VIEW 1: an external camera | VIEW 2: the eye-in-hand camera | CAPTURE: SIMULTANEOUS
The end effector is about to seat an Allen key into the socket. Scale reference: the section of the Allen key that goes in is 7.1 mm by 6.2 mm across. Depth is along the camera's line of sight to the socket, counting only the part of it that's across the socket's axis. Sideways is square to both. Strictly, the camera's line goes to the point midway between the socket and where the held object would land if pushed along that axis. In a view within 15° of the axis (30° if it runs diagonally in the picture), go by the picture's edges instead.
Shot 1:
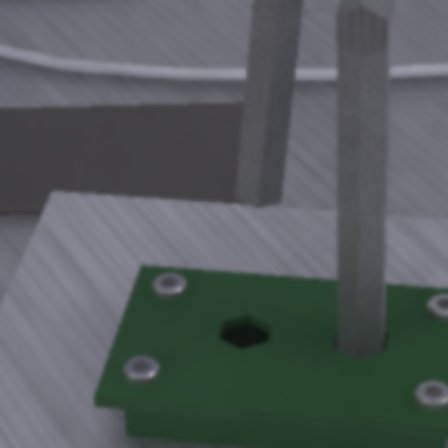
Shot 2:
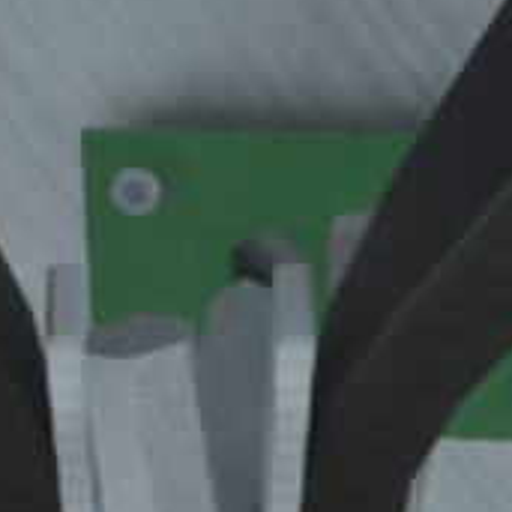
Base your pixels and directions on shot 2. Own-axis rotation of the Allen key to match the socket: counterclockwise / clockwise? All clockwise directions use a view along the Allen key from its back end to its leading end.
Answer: clockwise
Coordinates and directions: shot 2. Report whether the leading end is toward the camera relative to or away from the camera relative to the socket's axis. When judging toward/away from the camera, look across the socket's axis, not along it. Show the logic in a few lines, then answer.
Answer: Shot 2: leading end at [249, 315], socket at [267, 270]
Shot 1: leading end at [258, 195], socket at [245, 330]
Let g be the gap along the axis, d the offset away from shot 2's camera, and s the offset to the right in shot 2
s ≈ 0.4 mm
In shot 2 it looks 4.1 mm out along the axis: 0.35 g + 0.94 d = 4.1
In shot 1 it looks 18.1 mm out along the axis: 0.78 g - 0.5 d - 0.38 s = 18.1
Solving: g = 21.1 mm, d = -3.5 mm
Final answer: toward
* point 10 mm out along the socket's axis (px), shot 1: [243, 273]
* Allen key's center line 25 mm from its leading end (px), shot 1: [274, 34]
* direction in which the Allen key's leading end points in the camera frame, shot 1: [-0.06, 0.77, 0.63]
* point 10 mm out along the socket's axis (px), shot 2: [250, 305]
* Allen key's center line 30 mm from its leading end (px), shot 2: [225, 457]
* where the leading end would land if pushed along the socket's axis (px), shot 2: [286, 241]
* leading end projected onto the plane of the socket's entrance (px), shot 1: [262, 318]
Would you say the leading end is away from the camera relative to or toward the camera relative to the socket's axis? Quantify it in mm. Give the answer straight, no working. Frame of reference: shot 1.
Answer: away, 2.6 mm
